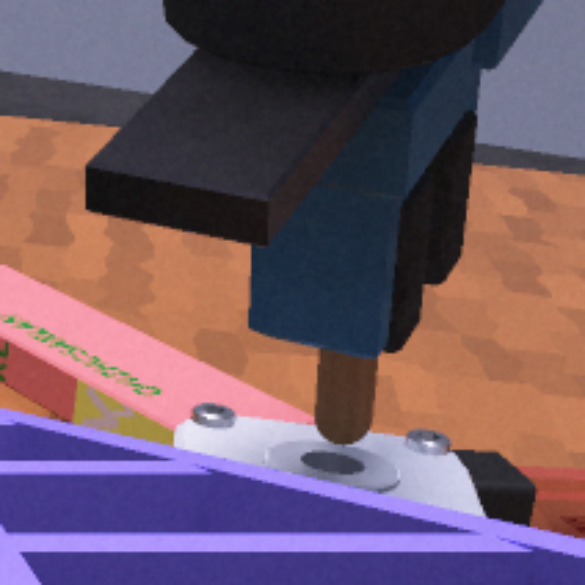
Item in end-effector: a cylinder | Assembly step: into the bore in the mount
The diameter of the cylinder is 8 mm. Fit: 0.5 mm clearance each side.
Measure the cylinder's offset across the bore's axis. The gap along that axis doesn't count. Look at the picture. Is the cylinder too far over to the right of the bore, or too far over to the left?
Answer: right
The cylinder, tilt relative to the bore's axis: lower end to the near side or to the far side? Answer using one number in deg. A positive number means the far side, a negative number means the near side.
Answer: 18
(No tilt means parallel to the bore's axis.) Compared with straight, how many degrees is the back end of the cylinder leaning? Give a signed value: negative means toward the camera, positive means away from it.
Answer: -18°
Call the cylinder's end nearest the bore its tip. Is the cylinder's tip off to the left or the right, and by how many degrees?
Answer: The right, 4°
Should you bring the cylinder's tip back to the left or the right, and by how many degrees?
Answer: The left, 4°
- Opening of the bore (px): (332, 462)
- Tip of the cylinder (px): (341, 439)
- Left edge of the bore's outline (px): (300, 457)
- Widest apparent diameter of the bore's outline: 65 px
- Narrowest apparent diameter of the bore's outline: 20 px
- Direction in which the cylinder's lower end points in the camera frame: [0.10, 0.80, 0.60]
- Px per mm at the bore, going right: 7.3
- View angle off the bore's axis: 71 degrees
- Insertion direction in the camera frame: [-0.07, 0.93, 0.36]
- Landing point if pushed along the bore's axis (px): (337, 460)
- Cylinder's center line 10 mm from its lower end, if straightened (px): (353, 372)
